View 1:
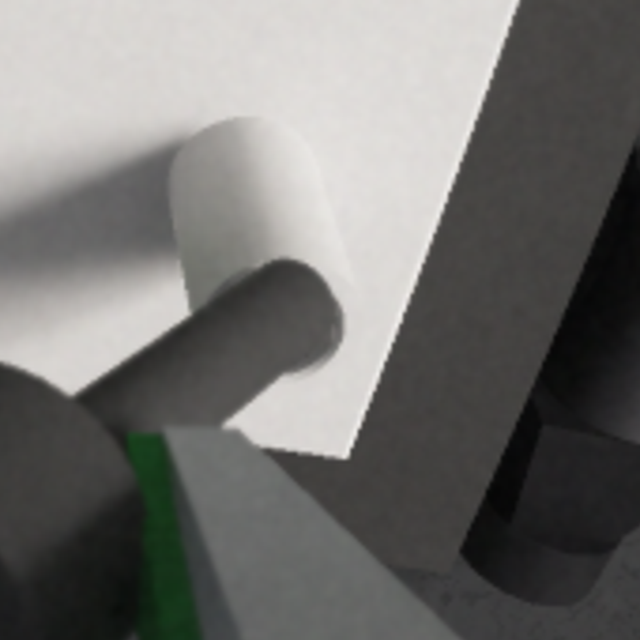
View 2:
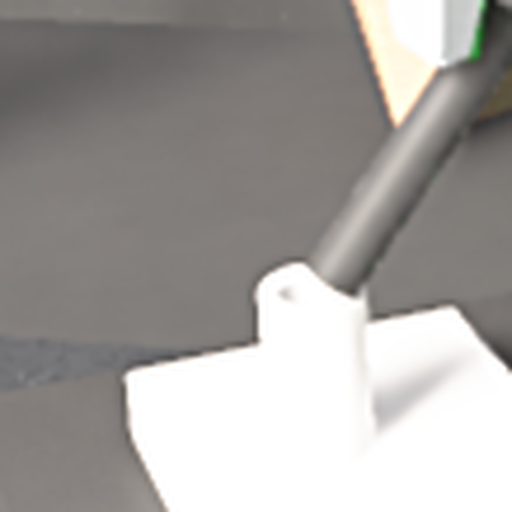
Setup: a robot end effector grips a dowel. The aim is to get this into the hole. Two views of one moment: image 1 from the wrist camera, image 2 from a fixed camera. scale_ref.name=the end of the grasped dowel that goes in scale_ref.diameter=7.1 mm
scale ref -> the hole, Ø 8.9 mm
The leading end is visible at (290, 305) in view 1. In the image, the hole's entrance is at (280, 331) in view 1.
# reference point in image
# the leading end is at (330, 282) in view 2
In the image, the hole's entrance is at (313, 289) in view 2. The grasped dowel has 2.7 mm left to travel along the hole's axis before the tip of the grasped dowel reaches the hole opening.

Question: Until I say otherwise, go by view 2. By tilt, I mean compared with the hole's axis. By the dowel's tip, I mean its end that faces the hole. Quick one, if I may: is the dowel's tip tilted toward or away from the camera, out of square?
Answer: Toward
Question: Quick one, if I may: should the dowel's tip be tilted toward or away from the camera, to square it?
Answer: Away
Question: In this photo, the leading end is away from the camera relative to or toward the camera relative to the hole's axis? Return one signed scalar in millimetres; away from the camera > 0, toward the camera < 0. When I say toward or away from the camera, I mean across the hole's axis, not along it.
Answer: -3.6
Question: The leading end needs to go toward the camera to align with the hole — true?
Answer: No
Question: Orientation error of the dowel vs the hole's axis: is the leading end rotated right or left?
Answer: Left
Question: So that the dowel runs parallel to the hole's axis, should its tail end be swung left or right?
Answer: Left
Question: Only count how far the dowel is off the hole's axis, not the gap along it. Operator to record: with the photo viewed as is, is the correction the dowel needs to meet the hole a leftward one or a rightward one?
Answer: Leftward
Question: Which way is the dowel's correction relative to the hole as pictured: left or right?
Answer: Left
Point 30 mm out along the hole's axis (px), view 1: (346, 607)
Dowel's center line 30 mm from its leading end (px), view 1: (90, 455)
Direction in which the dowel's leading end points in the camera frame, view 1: [0.53, -0.22, 0.82]
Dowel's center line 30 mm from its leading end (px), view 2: (468, 73)
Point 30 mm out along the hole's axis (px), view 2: (301, 57)
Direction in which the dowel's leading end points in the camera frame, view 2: [-0.50, 0.82, 0.29]
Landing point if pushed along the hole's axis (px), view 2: (331, 302)
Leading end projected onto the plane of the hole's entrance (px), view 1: (284, 284)
